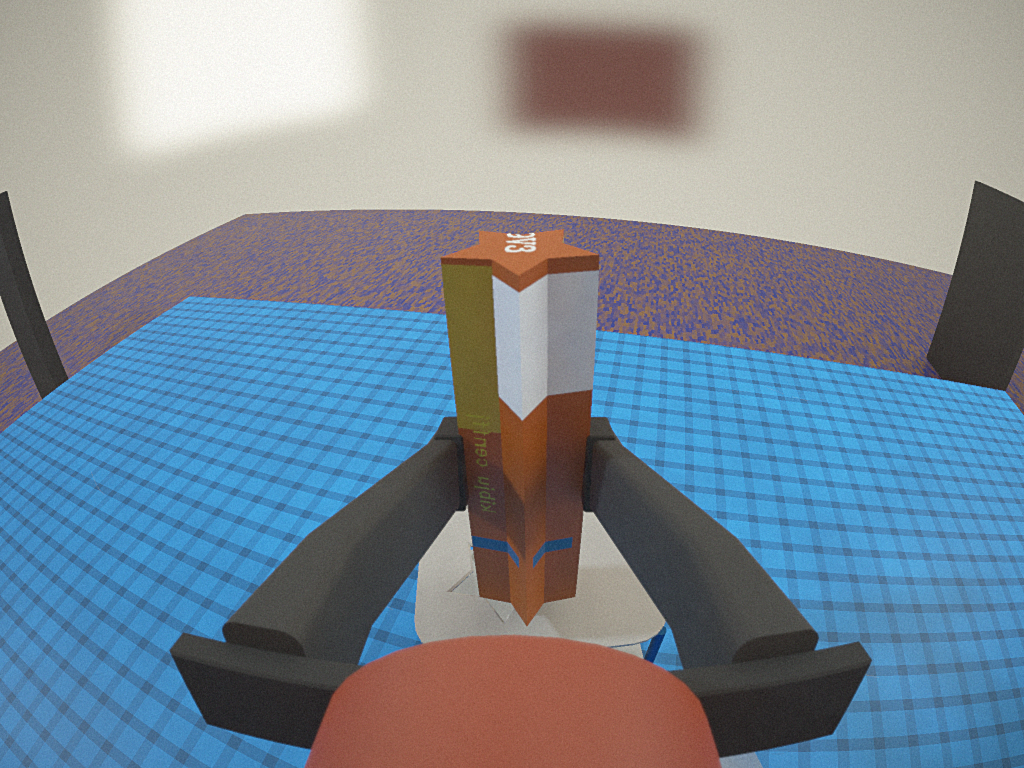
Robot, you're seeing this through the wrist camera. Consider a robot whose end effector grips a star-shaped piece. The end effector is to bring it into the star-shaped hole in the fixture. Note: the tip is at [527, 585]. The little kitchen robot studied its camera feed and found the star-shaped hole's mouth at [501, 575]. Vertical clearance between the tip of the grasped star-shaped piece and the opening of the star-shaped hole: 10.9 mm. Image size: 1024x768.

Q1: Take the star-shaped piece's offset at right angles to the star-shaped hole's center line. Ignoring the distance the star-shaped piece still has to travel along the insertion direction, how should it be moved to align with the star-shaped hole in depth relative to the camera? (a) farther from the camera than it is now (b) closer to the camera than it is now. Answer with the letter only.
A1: a
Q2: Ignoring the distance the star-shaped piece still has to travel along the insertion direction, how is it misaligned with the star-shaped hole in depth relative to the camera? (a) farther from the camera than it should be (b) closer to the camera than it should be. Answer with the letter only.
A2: b
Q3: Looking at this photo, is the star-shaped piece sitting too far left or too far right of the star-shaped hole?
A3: It's sitting too far right.
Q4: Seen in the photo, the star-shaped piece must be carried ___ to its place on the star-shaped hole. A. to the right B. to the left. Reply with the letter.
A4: B
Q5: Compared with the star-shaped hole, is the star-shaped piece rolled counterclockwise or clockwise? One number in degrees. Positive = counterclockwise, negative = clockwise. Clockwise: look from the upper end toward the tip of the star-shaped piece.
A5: -4.9
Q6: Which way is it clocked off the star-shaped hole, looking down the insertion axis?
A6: Clockwise
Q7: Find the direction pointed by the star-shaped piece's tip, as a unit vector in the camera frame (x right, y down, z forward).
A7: [0.03, 0.84, 0.54]
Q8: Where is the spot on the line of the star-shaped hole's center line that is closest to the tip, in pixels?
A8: [500, 561]
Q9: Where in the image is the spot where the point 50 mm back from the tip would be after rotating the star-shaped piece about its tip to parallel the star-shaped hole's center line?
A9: [528, 502]
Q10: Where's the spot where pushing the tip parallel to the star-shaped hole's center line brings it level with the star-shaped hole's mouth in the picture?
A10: [527, 599]
